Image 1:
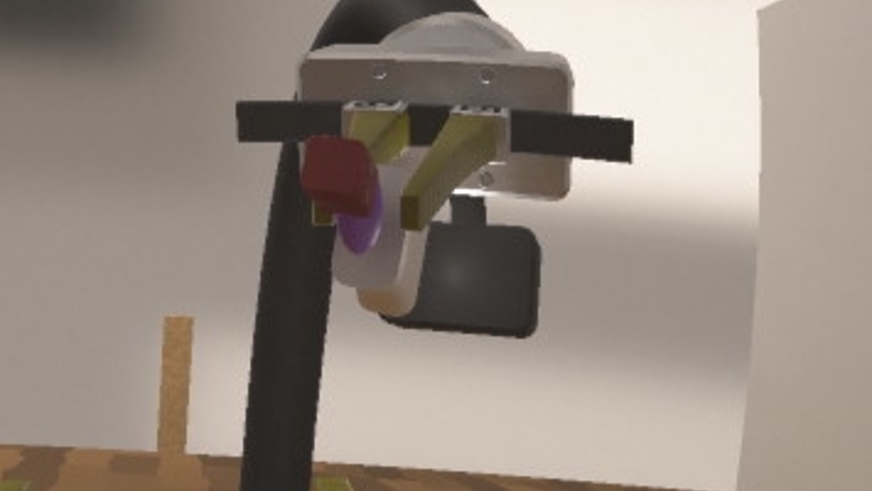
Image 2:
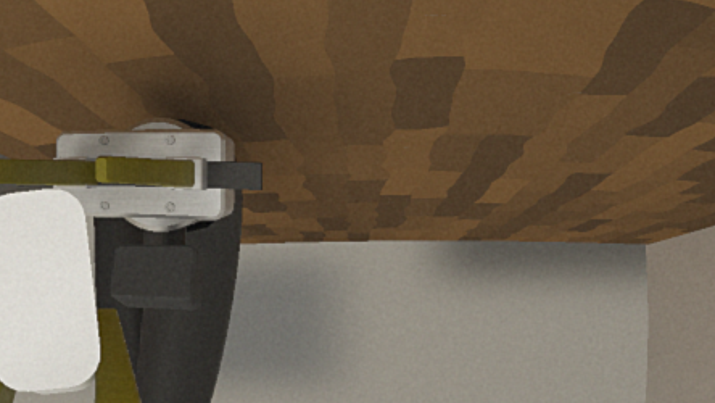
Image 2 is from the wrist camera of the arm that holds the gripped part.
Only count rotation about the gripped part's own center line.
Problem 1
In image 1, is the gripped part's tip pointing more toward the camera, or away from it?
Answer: toward
